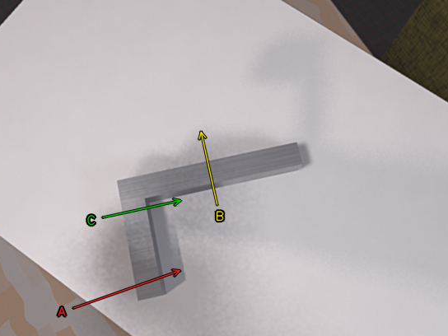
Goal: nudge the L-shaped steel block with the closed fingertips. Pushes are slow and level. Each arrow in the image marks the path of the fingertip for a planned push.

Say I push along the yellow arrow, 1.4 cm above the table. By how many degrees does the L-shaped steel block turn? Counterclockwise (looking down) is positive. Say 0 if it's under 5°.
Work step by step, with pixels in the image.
The push goes from (217, 204) to (201, 132).
In the image, it goes mostly up.
The center of mass is at (188, 199).
The push's line passes right of the center of mass.
Pushing up, right of the center of mass, turns it counterclockwise.
Answer: 26
